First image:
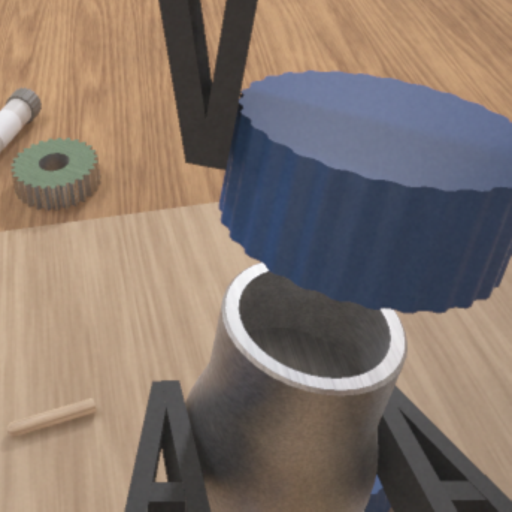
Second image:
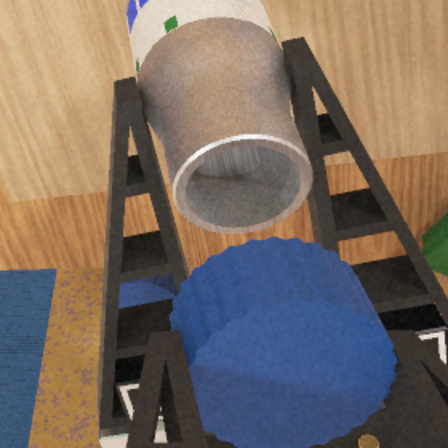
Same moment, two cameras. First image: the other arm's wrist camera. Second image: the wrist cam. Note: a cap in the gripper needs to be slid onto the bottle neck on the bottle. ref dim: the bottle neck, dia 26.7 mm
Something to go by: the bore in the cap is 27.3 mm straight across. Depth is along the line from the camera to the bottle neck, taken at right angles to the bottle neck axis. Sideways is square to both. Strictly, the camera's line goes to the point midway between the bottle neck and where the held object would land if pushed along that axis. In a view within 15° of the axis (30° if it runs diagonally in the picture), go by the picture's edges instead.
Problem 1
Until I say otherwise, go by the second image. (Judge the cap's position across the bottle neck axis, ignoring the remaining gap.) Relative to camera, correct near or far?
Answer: Near
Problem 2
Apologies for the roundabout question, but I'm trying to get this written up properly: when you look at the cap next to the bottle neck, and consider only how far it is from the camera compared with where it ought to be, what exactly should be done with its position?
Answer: Move it closer to the camera
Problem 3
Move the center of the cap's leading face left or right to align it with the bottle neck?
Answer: Right
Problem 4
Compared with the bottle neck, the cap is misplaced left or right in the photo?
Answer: Left
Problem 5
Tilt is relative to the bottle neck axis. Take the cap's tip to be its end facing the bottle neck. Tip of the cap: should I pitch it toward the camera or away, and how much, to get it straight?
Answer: Toward, 9°
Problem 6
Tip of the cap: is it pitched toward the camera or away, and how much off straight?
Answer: Away, 9°
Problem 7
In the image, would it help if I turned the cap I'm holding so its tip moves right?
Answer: Yes
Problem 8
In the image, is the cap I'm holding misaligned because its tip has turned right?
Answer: No
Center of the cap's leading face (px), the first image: (353, 229)
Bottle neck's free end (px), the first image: (313, 318)
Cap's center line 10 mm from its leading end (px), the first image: (373, 158)
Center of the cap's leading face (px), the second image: (265, 312)
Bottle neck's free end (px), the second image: (242, 188)
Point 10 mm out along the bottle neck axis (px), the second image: (254, 228)
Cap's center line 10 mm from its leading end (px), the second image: (281, 357)
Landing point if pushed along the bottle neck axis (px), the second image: (238, 213)
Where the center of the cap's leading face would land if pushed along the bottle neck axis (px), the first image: (313, 353)
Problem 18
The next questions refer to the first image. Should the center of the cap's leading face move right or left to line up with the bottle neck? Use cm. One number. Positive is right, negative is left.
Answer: -0.15
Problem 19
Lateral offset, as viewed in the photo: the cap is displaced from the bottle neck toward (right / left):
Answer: Right
